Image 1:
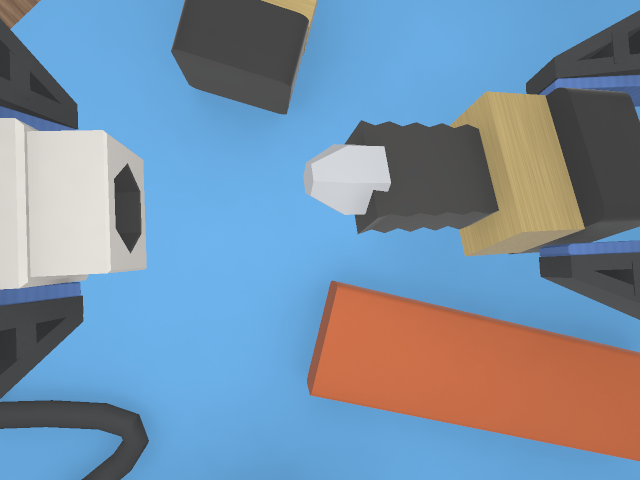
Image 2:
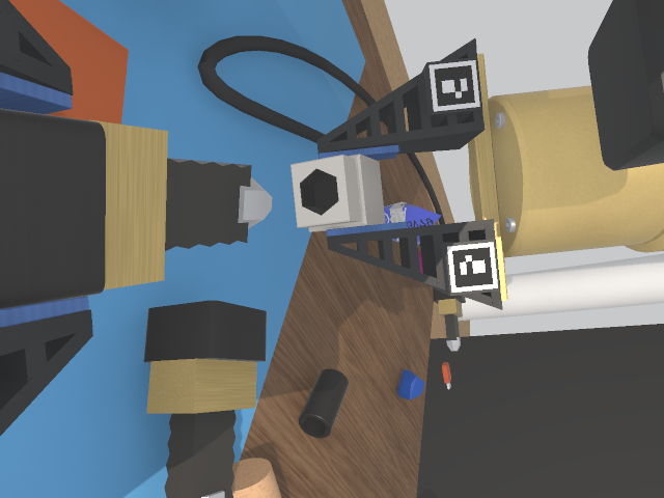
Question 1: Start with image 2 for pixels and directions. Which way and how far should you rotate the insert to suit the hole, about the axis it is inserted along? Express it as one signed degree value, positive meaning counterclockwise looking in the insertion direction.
+14°

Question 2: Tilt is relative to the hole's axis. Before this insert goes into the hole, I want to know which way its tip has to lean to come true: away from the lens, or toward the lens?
Away from the lens

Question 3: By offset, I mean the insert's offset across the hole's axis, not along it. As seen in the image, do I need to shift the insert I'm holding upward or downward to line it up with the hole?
upward

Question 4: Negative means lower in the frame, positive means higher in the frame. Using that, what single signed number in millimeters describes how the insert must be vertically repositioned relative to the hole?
+4.7 mm

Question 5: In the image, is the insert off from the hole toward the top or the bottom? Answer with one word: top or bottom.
bottom

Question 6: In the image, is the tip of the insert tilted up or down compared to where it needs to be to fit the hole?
up

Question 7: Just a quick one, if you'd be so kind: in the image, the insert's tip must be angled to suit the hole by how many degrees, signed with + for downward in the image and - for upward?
+4°

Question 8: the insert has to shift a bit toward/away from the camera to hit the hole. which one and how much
toward, 0.8 mm

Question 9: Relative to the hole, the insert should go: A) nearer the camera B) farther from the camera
A

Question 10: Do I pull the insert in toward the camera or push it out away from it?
Pull it in toward the camera, 0.8 mm.
